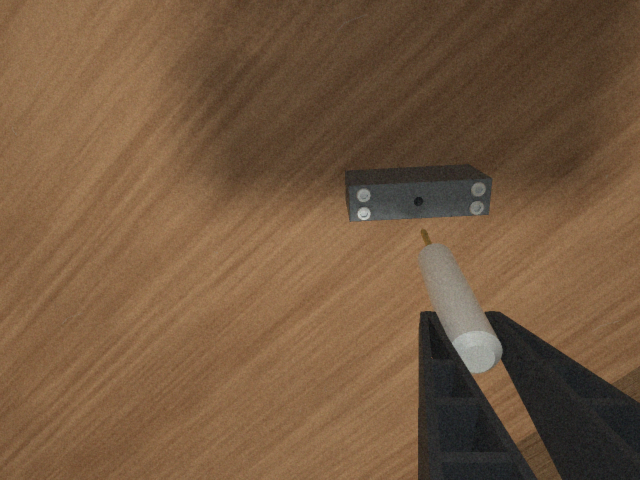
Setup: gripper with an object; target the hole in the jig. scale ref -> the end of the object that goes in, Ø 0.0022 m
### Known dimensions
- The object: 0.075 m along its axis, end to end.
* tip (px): [422, 228]
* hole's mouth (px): [418, 201]
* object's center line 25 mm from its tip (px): [434, 256]
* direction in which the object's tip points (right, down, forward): [0.08, -0.37, 0.93]
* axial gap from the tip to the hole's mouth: 10 mm
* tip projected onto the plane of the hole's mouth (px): [416, 220]
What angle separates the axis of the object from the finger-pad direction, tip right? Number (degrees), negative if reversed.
4
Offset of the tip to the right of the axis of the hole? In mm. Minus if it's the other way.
0
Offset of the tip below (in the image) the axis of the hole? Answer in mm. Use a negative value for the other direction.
7
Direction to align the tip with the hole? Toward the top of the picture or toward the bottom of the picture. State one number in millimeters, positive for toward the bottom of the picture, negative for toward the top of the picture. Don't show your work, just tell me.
-7
